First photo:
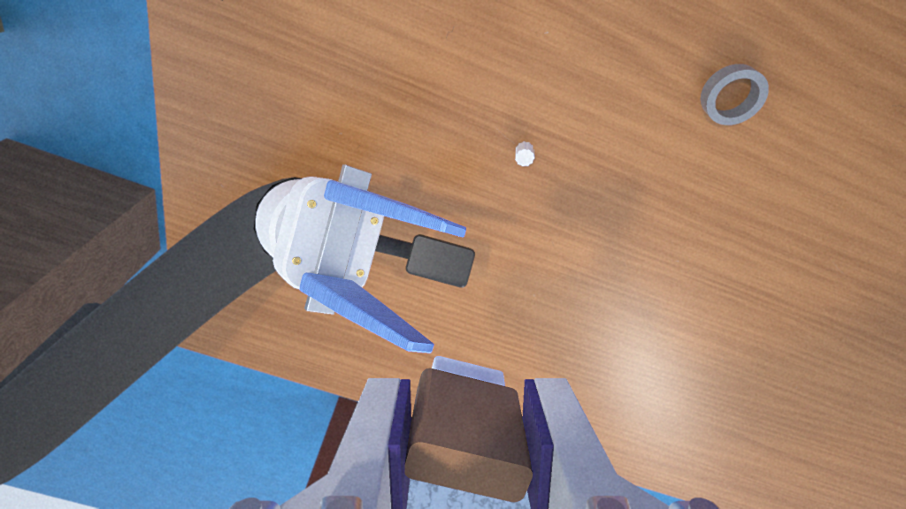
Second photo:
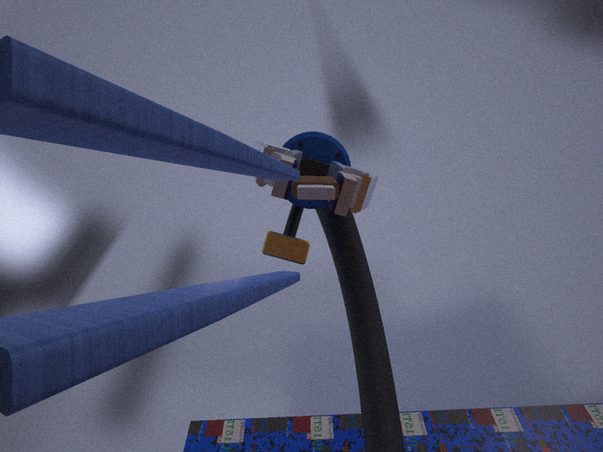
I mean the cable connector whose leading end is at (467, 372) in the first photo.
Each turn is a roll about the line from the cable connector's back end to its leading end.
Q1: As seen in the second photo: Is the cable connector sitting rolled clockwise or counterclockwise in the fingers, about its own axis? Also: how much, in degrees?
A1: Counterclockwise, 15°

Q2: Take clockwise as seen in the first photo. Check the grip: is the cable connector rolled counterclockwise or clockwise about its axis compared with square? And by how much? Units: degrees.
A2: Clockwise, 15°

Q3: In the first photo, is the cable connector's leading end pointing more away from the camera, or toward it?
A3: Away

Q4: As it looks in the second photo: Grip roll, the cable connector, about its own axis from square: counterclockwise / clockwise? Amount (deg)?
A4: Counterclockwise, 15°

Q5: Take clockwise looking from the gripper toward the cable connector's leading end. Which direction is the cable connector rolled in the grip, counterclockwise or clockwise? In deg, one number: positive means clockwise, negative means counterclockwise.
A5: 15
